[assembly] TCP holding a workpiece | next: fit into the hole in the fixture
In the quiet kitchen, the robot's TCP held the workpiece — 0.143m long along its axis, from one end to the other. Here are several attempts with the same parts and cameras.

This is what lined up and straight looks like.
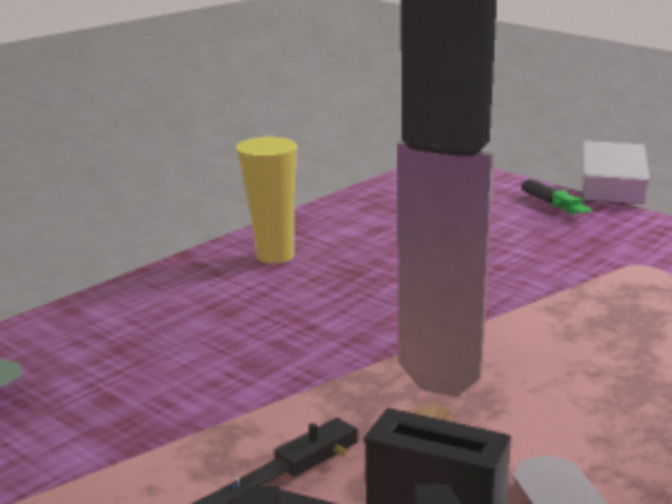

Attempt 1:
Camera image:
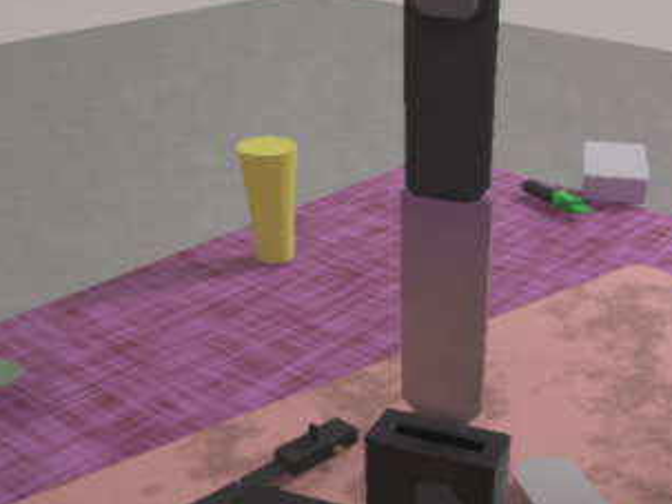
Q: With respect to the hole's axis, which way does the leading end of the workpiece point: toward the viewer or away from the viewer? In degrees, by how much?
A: 0°

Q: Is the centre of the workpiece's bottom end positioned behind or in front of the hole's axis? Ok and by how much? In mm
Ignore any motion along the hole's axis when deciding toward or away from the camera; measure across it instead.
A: 1.1 mm behind

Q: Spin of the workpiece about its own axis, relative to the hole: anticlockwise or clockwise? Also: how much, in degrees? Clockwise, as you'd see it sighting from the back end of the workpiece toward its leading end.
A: 0°

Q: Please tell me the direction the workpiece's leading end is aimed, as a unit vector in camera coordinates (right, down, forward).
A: [-0.02, 0.83, 0.55]

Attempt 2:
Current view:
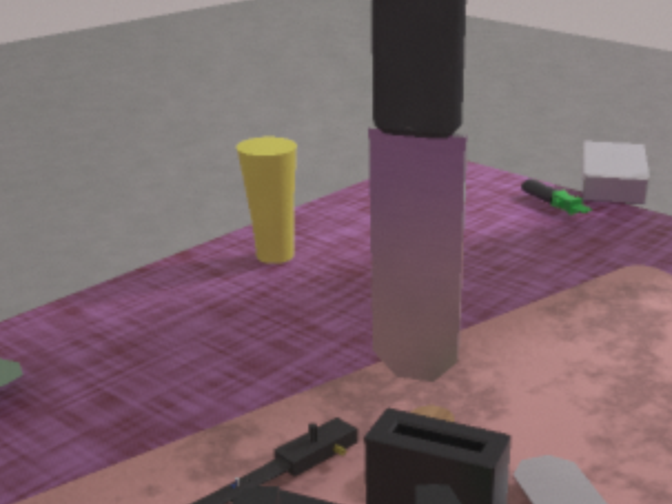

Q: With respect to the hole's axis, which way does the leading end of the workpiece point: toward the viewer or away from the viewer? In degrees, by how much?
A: 0°

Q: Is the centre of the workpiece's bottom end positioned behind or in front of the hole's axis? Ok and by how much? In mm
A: 1.9 mm behind

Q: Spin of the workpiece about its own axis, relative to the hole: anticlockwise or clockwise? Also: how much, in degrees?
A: 7° anticlockwise

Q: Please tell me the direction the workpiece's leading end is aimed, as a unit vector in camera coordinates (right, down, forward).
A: [-0.02, 0.83, 0.55]

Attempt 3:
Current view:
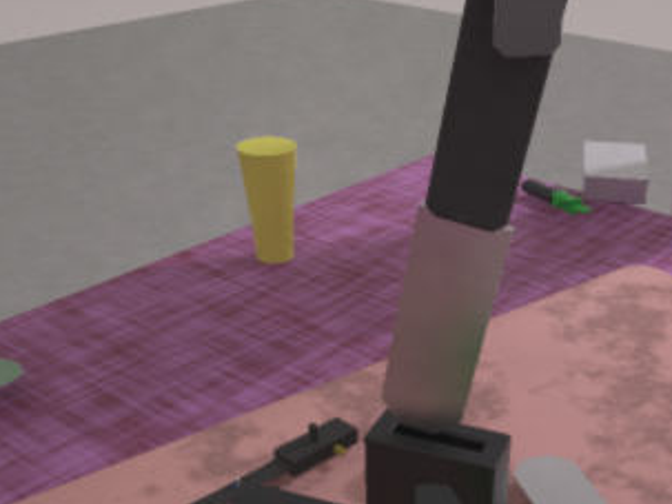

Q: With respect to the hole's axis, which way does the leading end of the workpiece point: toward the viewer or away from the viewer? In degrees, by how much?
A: 7° away

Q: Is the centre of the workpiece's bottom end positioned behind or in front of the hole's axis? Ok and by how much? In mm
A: 2.4 mm behind

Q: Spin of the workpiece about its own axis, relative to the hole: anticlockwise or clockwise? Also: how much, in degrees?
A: 8° anticlockwise

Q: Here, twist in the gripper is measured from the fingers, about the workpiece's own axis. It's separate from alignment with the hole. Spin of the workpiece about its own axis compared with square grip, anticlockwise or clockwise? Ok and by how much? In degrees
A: 20° clockwise

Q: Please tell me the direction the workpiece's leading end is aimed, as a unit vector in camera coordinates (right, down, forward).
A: [-0.19, 0.75, 0.63]

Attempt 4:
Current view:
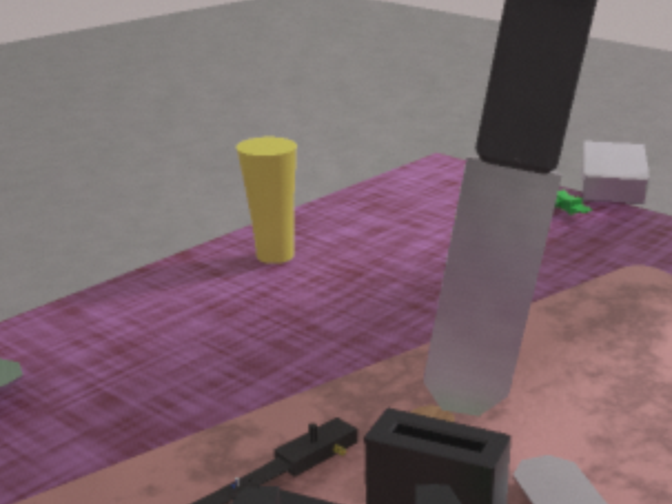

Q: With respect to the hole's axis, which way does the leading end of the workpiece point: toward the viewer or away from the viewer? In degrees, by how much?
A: 8° toward

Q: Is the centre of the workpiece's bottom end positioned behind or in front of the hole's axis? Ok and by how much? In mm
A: 3.5 mm in front

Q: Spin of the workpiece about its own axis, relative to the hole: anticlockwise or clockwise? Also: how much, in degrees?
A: 20° anticlockwise

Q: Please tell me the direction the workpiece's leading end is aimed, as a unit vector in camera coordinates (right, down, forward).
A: [-0.18, 0.88, 0.43]

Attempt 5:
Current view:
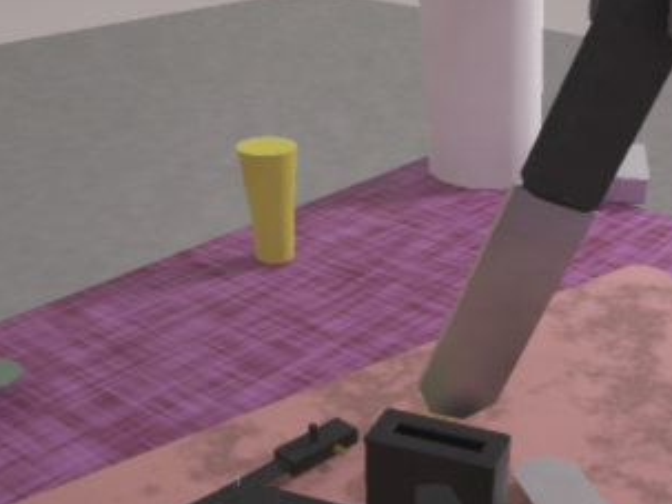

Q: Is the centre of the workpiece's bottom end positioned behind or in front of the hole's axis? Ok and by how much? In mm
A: 1.4 mm in front

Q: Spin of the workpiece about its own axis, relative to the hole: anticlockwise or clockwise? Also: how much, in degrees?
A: 35° anticlockwise

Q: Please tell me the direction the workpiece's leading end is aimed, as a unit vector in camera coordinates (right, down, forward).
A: [-0.38, 0.77, 0.51]

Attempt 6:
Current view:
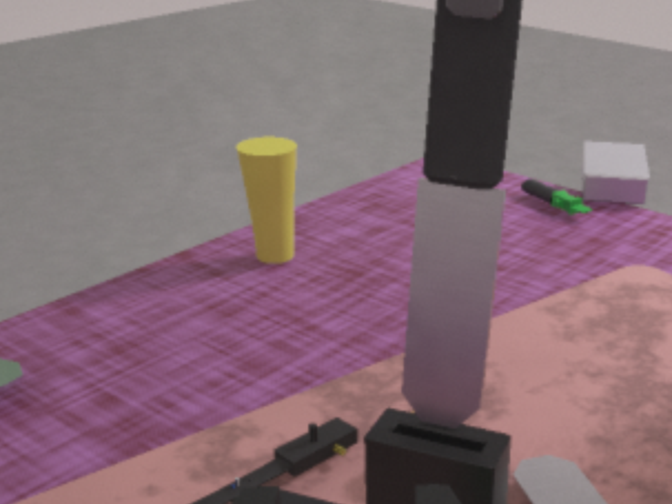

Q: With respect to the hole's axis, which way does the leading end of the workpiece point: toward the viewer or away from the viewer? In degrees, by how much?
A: 11° toward

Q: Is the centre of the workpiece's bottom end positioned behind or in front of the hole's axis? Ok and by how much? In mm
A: 5.2 mm behind

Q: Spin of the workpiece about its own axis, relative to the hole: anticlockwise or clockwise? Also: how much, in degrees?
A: 0°

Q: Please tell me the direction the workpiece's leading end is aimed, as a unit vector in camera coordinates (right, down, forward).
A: [-0.09, 0.92, 0.38]
